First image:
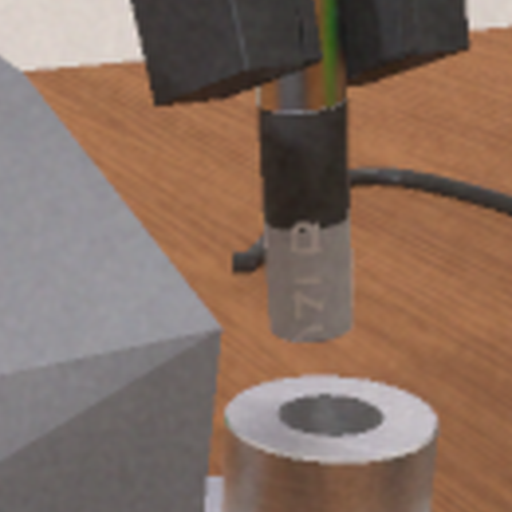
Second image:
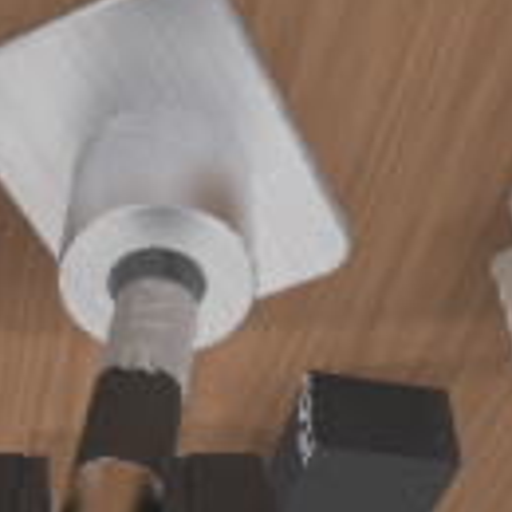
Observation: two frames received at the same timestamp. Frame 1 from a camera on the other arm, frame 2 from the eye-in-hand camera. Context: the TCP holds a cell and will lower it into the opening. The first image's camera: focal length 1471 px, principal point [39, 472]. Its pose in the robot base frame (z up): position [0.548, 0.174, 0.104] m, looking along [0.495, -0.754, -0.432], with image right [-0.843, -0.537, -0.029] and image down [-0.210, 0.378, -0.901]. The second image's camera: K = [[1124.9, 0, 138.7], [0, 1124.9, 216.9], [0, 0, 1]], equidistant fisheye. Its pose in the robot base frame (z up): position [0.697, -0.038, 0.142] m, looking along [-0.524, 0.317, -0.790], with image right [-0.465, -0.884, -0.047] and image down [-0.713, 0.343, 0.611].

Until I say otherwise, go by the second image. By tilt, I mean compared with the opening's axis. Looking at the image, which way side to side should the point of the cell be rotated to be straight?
Left
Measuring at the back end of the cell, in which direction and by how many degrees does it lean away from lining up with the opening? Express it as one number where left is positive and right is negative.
+6°
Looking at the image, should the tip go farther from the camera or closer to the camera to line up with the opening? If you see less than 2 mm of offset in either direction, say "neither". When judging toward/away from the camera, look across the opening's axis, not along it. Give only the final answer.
farther
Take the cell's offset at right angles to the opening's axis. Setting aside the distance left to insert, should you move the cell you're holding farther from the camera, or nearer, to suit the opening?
Farther
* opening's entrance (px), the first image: [330, 414]
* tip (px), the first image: [311, 327]
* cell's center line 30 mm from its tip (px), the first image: [301, 92]
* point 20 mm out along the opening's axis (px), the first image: [339, 263]
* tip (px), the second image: [157, 308]
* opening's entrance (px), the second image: [156, 285]
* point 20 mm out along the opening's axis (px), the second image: [150, 395]
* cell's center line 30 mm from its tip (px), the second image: [115, 498]
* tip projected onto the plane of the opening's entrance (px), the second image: [160, 256]
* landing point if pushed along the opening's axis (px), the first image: [307, 401]
